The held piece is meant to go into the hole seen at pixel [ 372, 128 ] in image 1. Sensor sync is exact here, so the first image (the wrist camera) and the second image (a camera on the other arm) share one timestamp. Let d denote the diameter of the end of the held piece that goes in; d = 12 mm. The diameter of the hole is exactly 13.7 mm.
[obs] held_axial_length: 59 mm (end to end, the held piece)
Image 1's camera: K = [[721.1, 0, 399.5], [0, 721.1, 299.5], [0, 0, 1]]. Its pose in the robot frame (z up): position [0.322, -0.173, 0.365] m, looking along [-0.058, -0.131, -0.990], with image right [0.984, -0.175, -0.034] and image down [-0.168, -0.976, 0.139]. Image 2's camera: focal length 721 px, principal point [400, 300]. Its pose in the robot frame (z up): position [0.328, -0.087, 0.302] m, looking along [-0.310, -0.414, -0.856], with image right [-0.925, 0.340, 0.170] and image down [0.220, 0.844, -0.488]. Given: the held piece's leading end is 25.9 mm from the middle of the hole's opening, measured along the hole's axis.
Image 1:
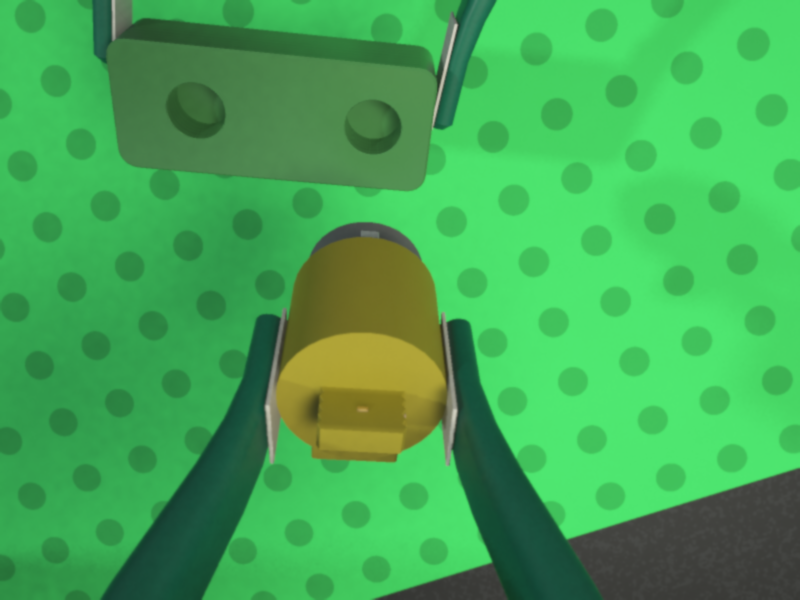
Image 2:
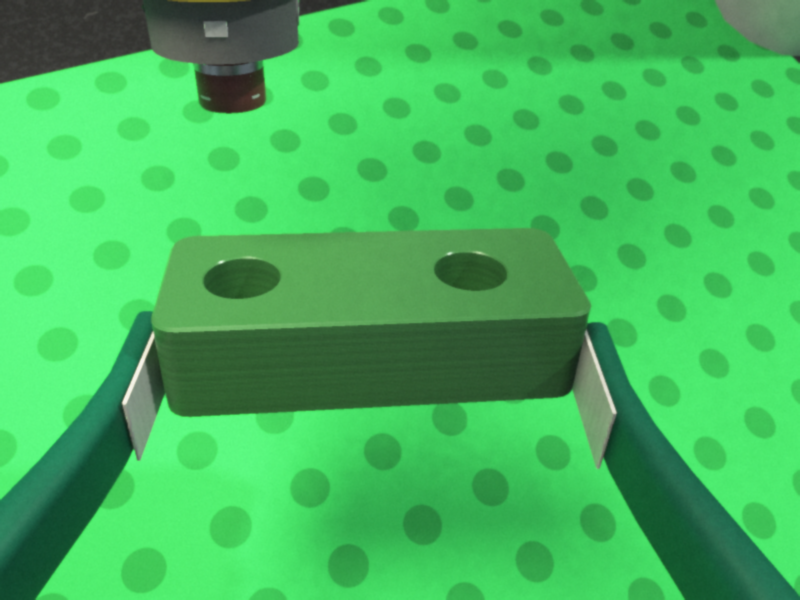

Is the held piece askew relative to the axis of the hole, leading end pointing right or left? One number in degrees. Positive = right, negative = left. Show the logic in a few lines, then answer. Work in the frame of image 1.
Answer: Leading end at [366, 246]
50 mm back along its center line: [362, 401]
If it were straight, that would be at [356, 397]
The difference has a component of 5.6 px right
At about 5.92 px/mm, that's 5.6 / 5.92 = 0.9 mm
Its back end leans asin(0.9 / 50) = 1° that way, so its leading end points left
So: -1
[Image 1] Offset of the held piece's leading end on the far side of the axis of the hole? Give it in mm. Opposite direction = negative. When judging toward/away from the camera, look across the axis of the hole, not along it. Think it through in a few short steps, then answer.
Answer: Image 1: leading end at [366, 246], hole at [372, 128]
Image 2: leading end at [233, 103], hole at [242, 276]
Let g be the gap along the axis, d the offset away from image 1's camera, and s the offset to the right in image 1
s ≈ 0.2 mm
In image 1 it looks 26.1 mm out along the axis: 0.36 g + 0.93 d = 26.1
In image 2 it looks 31.4 mm out along the axis: 0.85 g + 0.53 d + 0.05 s = 31.4
Solving: g = 25.6 mm, d = 18.2 mm
So: 18.2
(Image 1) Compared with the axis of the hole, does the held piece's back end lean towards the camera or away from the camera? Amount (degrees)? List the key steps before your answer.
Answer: Leading end at [366, 246]
50 mm back along its center line: [362, 401]
If it were straight, that would be at [356, 397]
The difference has a component of 3.4 px away from the camera
At about 4.39 px/mm, that's 3.4 / 4.39 = 0.8 mm
Its back end leans asin(0.8 / 50) = 1° that way, so its leading end points towards the camera
So: 1° away
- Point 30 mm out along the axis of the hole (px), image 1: [369, 182]
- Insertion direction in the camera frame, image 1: [-0.01, -0.57, 0.82]
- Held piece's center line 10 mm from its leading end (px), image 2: [226, 46]
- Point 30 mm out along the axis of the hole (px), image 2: [225, 116]
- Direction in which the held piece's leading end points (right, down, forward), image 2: [-0.02, 0.83, 0.55]
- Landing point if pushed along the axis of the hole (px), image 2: [245, 228]
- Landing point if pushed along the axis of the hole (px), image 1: [369, 195]
